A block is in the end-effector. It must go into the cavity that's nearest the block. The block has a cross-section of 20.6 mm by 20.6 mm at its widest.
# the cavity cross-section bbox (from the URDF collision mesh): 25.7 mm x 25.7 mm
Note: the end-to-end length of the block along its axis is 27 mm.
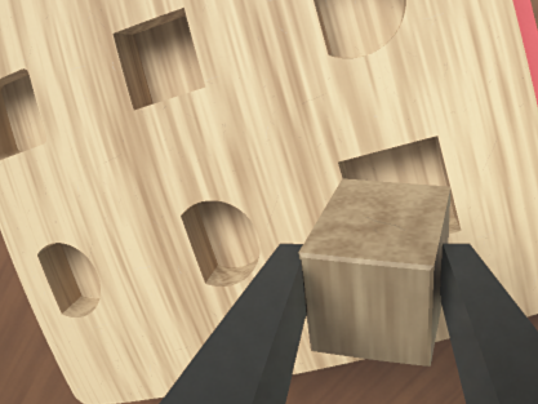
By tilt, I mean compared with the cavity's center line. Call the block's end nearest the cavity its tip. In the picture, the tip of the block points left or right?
right
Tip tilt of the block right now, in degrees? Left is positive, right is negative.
-12°
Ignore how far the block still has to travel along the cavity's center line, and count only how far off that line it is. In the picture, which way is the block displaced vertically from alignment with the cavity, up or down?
Up
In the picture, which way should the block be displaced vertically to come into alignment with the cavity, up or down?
Down
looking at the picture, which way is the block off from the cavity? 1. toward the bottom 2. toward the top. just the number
2
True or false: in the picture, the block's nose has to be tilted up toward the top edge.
False
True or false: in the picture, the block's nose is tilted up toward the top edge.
True
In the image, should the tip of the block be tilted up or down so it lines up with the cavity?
down
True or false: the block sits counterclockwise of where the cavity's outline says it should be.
False.
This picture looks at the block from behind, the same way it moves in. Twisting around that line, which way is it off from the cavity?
Clockwise.
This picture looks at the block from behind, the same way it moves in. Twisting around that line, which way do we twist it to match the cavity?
Counterclockwise.
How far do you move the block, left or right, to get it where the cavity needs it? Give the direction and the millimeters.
2.3 mm right
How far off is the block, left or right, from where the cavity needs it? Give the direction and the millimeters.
2.3 mm left
